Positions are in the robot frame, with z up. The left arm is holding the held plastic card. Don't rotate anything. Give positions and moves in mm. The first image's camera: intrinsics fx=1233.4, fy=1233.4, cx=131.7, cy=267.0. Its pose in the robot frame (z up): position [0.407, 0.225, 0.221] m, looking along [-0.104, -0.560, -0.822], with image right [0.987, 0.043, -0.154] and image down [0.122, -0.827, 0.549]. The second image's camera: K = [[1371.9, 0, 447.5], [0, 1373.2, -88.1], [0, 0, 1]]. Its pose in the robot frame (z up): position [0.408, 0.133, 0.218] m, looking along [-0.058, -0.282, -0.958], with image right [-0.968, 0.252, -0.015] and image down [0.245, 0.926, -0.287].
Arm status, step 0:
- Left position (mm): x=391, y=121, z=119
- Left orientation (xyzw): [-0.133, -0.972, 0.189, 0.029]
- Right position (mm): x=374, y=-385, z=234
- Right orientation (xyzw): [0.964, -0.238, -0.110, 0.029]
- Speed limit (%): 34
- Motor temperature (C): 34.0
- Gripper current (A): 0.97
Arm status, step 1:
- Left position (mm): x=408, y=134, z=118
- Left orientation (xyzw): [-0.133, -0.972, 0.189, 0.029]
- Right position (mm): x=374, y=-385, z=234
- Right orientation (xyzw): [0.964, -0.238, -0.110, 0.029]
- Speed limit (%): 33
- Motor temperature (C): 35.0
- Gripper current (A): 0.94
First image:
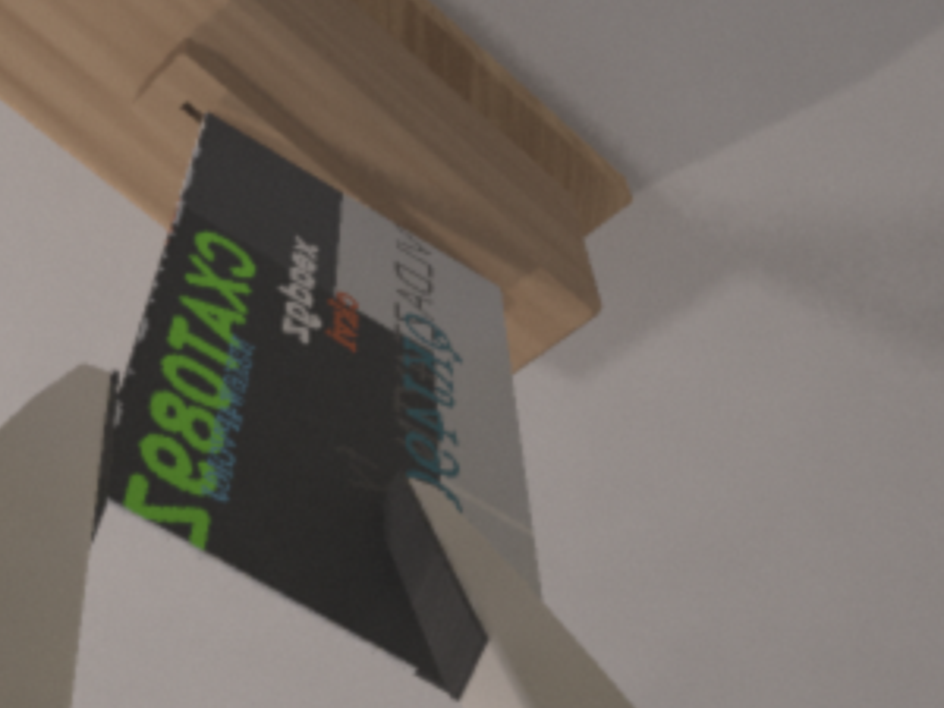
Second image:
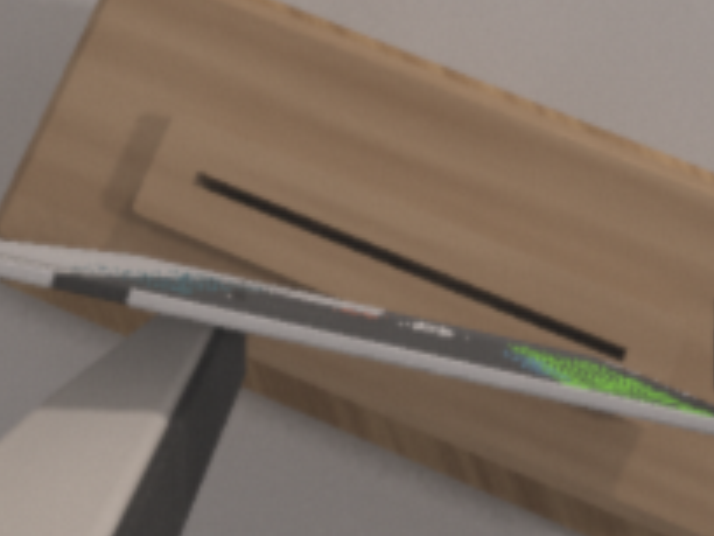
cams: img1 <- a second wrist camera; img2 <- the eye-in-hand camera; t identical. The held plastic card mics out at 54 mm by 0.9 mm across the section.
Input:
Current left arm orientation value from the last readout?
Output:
[-0.133, -0.972, 0.189, 0.029]
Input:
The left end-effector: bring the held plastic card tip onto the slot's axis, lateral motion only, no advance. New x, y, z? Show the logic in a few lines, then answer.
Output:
Now at x=408, y=134, z=118
Move by x=-6, y=-4, z=0
x: 408 - 6 = 402
y: 134 - 4 = 130
z: 118 + 0 = 118
Answer: x=402, y=130, z=118
